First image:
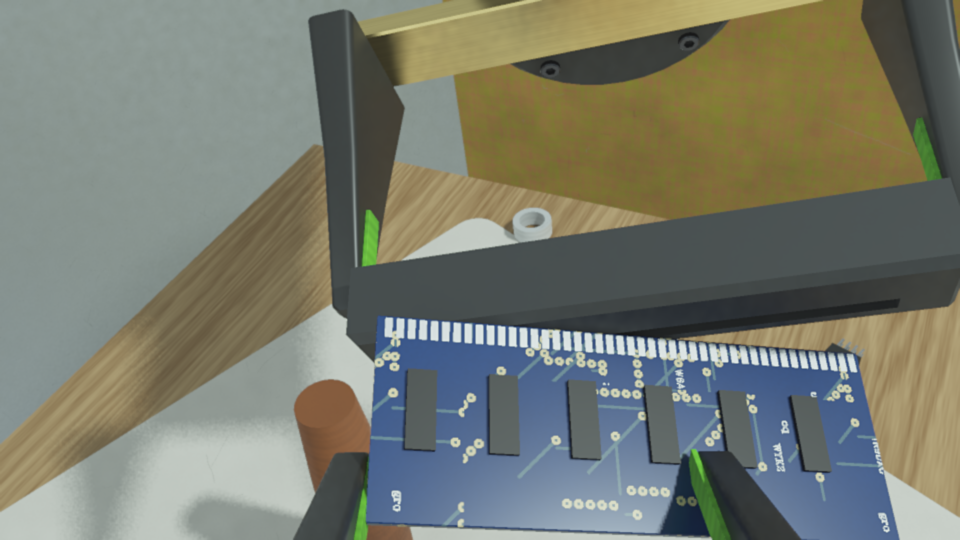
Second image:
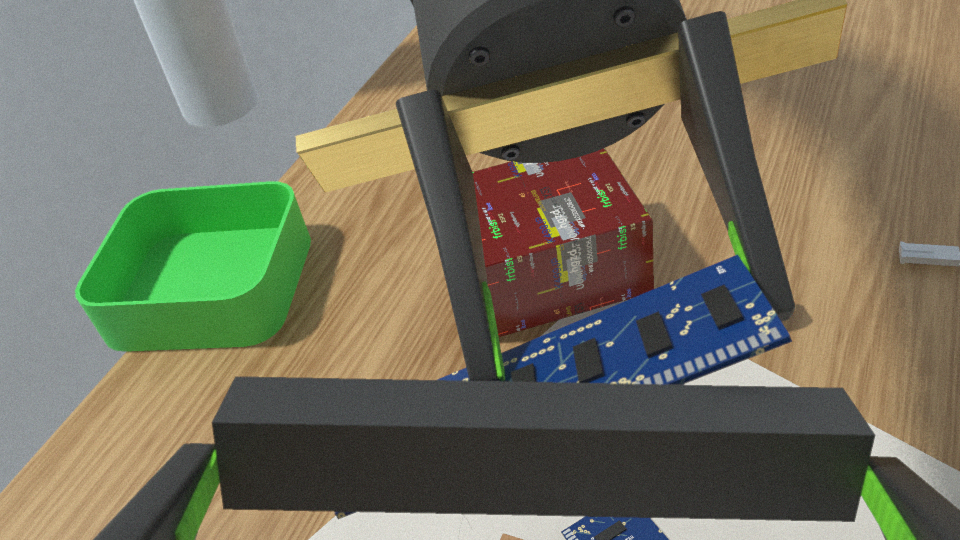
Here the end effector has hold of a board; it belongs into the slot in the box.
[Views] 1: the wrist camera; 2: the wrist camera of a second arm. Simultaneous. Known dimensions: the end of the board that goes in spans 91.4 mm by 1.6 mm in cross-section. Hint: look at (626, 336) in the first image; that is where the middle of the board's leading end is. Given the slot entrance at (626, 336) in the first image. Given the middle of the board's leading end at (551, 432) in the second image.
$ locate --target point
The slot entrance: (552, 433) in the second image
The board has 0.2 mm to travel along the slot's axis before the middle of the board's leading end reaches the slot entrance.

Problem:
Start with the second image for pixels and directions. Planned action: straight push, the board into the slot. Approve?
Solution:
No. Turn the board 27 degrees counterclockwise, as seen from its tail end. Then slide it straight in.
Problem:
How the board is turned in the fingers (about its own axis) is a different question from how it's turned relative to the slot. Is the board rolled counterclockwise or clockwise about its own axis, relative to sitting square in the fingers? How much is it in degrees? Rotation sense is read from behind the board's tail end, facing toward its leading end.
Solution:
Clockwise, 11 degrees
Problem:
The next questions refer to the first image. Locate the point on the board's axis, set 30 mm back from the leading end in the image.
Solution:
(642, 500)
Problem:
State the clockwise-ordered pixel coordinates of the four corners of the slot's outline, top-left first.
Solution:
(387, 361), (897, 298), (895, 307), (393, 368)
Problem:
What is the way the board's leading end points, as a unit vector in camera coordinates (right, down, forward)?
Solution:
[-0.01, -0.87, 0.49]
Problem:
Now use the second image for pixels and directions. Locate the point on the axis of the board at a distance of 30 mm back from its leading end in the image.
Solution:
(542, 351)
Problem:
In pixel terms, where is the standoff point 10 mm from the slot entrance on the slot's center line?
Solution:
(548, 403)
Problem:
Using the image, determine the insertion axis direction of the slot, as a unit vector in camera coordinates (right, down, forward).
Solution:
[-0.01, 0.41, -0.91]
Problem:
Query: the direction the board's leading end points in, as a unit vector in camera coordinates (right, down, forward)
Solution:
[-0.01, 0.41, -0.91]
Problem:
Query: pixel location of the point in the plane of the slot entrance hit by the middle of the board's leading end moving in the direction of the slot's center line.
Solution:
(551, 433)
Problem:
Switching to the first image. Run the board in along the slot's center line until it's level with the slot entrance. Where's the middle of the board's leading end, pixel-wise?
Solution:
(626, 335)
